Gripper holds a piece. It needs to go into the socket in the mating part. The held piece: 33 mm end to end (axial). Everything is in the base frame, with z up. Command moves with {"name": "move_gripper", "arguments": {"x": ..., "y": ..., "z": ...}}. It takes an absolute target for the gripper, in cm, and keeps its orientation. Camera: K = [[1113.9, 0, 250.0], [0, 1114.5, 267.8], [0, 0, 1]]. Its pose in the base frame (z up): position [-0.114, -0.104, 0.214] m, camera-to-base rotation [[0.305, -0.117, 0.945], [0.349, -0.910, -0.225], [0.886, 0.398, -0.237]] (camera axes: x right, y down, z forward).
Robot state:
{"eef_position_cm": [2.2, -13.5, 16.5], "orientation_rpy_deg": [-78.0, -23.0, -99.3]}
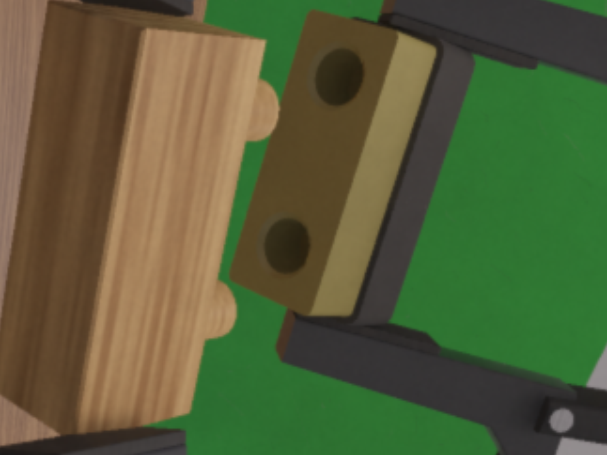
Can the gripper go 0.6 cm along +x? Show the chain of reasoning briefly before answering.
Now at [2.2, -13.5, 16.5]
Move by [0.6, 0.0, 0.0]
x: 2.2 + 0.6 = 2.8
y: -13.5 + 0.0 = -13.5
z: 16.5 + 0.0 = 16.5
Answer: {"name": "move_gripper", "arguments": {"x": 2.8, "y": -13.5, "z": 16.5}}
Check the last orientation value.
[-78.0, -23.0, -99.3]
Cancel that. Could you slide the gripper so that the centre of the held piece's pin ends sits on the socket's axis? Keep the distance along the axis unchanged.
{"name": "move_gripper", "arguments": {"x": 2.6, "y": -12.8, "z": 15.4}}
